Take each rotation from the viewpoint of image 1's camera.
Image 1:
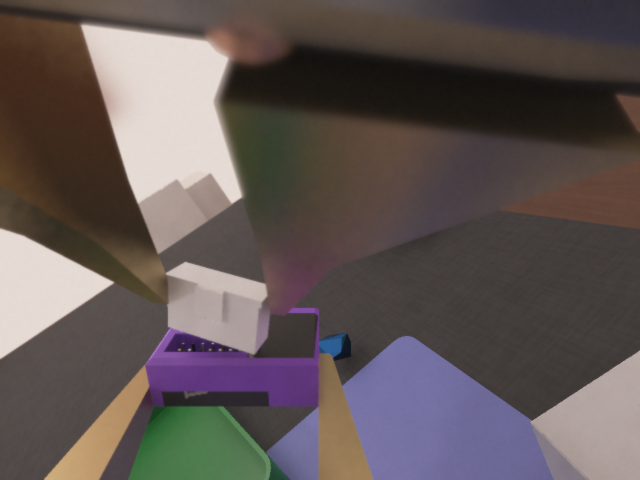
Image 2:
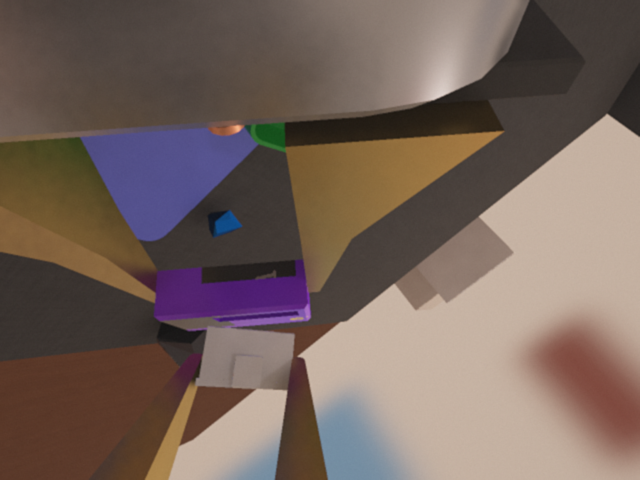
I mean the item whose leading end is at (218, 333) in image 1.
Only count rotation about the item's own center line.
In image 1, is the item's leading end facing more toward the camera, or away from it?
away
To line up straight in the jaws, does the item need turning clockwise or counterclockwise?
counterclockwise
